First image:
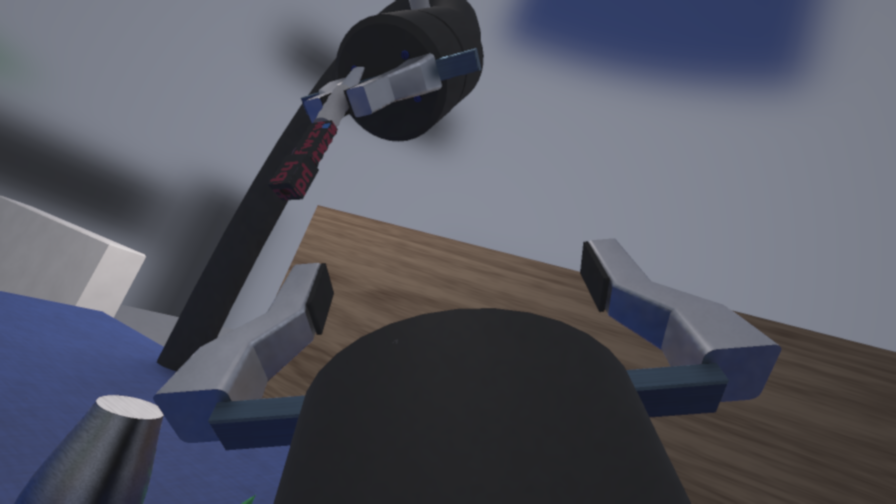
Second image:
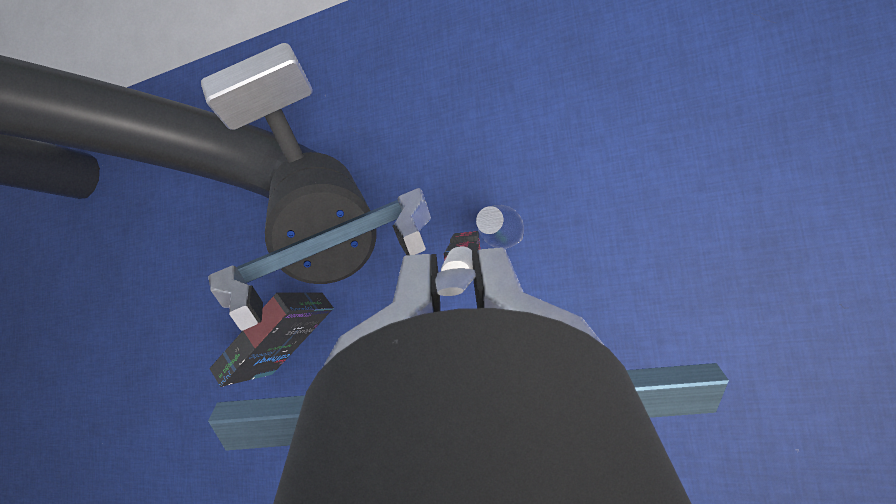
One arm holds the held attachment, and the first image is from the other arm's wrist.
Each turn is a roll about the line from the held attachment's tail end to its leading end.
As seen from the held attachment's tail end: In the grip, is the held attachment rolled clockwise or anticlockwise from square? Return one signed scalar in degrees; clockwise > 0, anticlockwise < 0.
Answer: -2

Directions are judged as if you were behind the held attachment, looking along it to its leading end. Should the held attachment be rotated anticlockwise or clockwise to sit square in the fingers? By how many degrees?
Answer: 2° clockwise

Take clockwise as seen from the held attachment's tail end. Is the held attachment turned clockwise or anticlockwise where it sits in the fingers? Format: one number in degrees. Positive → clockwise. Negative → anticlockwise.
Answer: -2
